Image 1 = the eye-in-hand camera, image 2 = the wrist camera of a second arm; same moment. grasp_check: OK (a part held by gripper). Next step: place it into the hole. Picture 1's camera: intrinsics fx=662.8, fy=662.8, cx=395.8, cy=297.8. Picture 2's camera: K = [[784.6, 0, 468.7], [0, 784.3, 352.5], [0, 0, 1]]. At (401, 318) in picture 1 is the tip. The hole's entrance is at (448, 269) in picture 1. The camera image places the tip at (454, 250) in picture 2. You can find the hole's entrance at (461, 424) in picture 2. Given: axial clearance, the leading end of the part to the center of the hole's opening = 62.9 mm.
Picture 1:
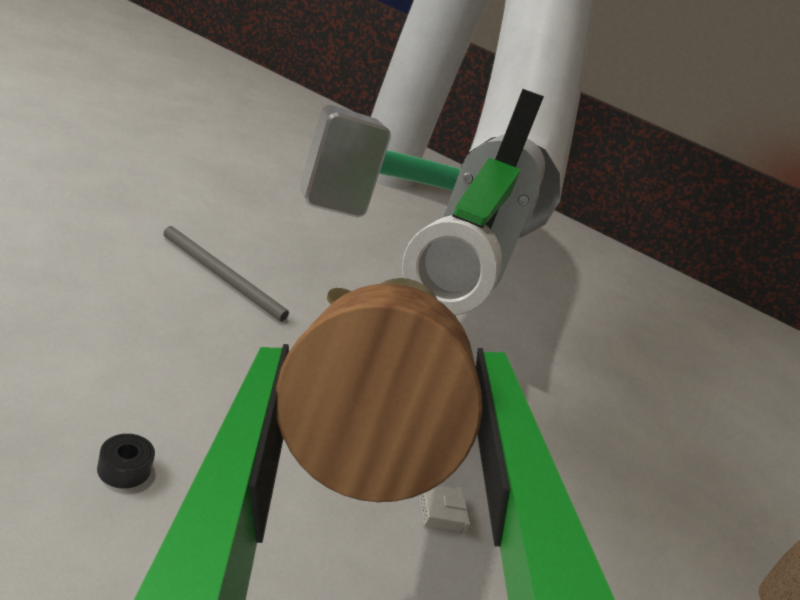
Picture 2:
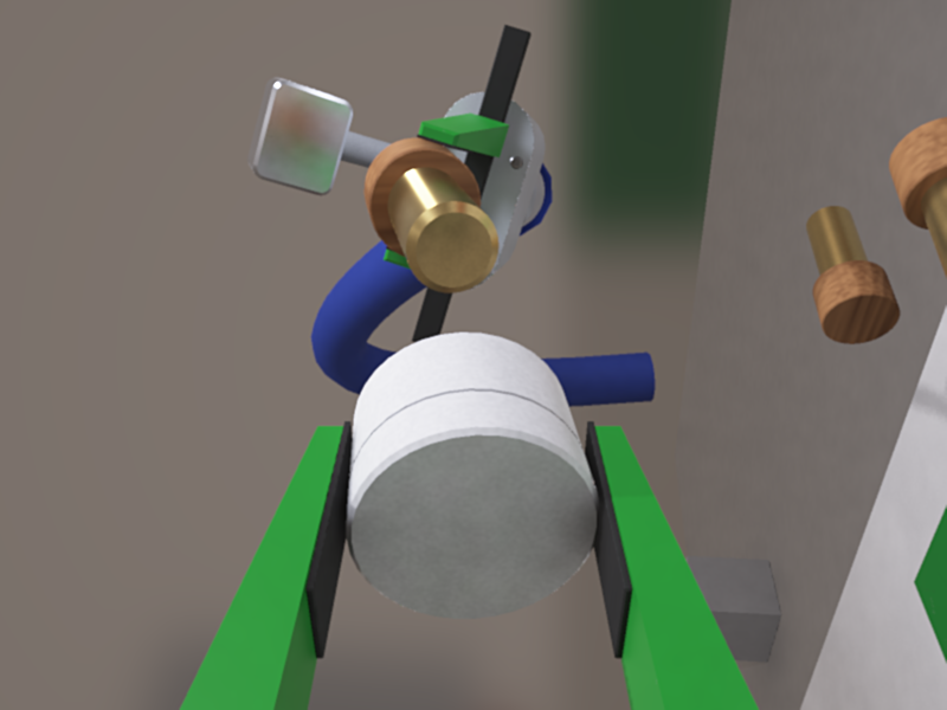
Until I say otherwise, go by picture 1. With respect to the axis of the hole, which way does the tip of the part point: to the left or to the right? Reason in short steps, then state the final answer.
Tip at (401, 318)
50 mm back along its center line: (386, 372)
If it were straight, that would be at (342, 383)
The difference has a component of 43.9 px to the right
At about 5.39 px/mm, that's 43.9 / 5.39 = 8.1 mm
Its tail end leans asin(8.1 / 50) = 9° that way, so its tip points to the left
Answer: Left
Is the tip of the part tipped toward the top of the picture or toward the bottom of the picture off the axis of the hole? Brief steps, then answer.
Tip at (401, 318)
50 mm back along its center line: (386, 372)
If it were straight, that would be at (342, 383)
The difference has a component of 13.6 px toward the top of the picture
At about 5.31 px/mm, that's 13.6 / 5.31 = 2.6 mm
Its tail end leans asin(2.6 / 50) = 3° that way, so its tip points toward the bottom of the picture
Answer: Down
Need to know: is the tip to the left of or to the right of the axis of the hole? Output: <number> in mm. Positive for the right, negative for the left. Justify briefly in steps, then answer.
Tip at (401, 318), hole at (448, 269)
Gap along the axis ≈ 62.9 mm
Pushed straight in, it lands at (440, 275)
Its miss has a component of 8.3 px to the left
Scale that way ≈ 2.9 px/mm
Offset = 8.3 / 2.9 = 2.9 mm
Answer: -2.9
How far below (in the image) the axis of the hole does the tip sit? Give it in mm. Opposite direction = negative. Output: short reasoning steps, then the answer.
Tip at (401, 318), hole at (448, 269)
Gap along the axis ≈ 62.9 mm
Pushed straight in, it lands at (440, 275)
Its miss has a component of 6.4 px toward the bottom of the picture
Scale that way ≈ 2.88 px/mm
Offset = 6.4 / 2.88 = 2.2 mm
Answer: 2.2
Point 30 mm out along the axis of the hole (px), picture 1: (434, 285)
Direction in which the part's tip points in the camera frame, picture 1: [0.06, -0.16, 0.99]
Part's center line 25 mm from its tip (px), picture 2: (437, 224)
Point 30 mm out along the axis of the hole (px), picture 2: (449, 330)
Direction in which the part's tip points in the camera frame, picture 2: [0.18, 0.38, -0.91]
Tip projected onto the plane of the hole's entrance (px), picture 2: (481, 413)
